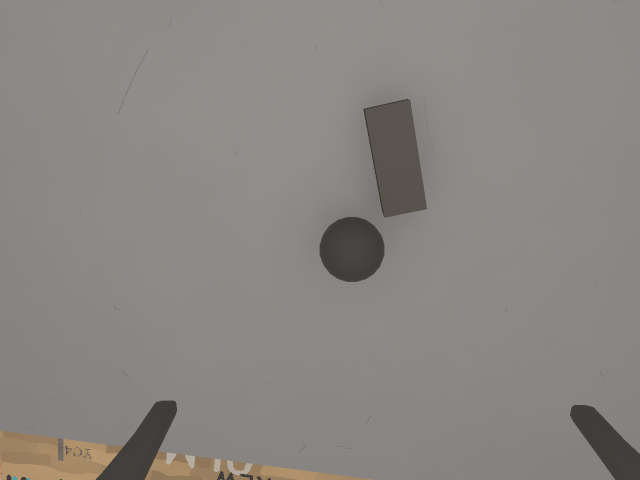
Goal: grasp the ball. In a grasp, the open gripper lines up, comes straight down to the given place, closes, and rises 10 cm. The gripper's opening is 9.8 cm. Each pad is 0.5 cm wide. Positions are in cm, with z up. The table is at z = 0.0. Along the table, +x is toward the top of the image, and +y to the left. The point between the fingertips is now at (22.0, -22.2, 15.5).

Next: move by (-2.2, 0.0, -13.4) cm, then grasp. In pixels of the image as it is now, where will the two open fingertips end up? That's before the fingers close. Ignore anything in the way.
(259, 282) and (443, 283)

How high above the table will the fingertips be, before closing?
2.2 cm

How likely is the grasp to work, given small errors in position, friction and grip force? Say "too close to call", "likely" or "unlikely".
unlikely

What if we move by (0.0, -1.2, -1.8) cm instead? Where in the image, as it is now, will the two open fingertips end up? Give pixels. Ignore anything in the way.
(239, 367) and (583, 370)

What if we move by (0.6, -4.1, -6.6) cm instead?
(337, 285) and (599, 287)

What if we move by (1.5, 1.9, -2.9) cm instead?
(141, 301) and (467, 303)

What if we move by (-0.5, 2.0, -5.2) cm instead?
(169, 324) and (442, 326)

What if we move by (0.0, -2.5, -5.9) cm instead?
(293, 306) and (561, 308)

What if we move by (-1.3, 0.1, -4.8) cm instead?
(218, 352) and (495, 354)

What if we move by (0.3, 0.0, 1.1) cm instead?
(160, 425) and (596, 431)
